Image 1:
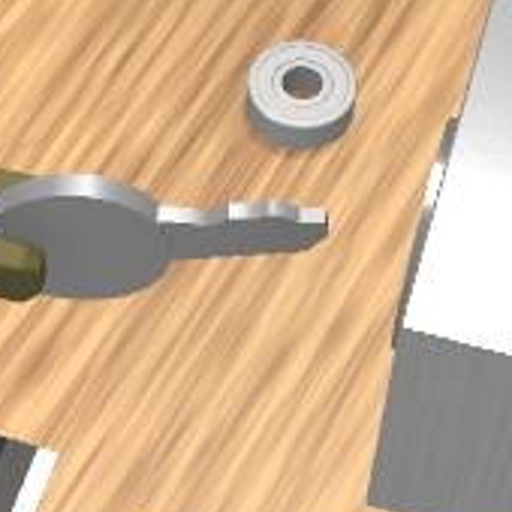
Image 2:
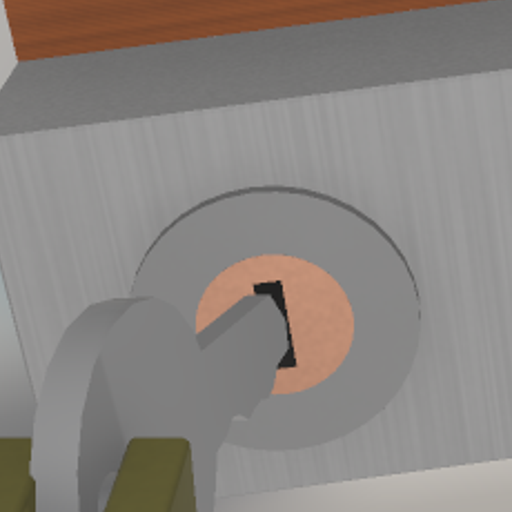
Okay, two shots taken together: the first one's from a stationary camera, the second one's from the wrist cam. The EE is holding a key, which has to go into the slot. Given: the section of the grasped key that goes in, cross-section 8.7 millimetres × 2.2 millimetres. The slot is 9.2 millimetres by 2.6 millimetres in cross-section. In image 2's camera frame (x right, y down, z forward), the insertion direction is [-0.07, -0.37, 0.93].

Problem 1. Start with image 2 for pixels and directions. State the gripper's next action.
Tilt the key's tail end 17° right and 8° away from the camera, pivoting on its tip. Shift the key 5 mm away from the camera. Then guide it straight in.
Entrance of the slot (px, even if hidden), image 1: (420, 232)
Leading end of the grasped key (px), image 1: (327, 221)
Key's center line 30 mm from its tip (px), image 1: (77, 239)
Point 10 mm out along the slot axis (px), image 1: (335, 210)
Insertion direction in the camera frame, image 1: [0.96, 0.24, -0.17]
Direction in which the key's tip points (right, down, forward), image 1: [0.98, -0.08, -0.20]
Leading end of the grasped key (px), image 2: (275, 334)
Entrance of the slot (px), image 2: (275, 325)
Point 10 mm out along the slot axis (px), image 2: (268, 379)
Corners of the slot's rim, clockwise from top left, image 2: (252, 283), (281, 280), (297, 366), (269, 370)
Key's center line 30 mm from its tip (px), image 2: (131, 465)
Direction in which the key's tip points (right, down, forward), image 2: [0.19, -0.19, 0.96]
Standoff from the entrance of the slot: 11 mm
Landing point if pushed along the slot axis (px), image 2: (281, 277)
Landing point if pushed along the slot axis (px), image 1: (418, 245)

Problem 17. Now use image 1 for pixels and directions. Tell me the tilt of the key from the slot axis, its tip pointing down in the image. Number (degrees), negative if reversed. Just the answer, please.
-18

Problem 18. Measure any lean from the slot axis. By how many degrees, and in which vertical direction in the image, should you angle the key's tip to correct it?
18° down

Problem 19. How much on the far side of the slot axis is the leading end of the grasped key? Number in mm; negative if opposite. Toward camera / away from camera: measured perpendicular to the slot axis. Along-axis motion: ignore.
5

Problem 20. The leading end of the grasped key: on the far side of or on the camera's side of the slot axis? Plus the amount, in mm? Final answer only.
Far side, 5 mm
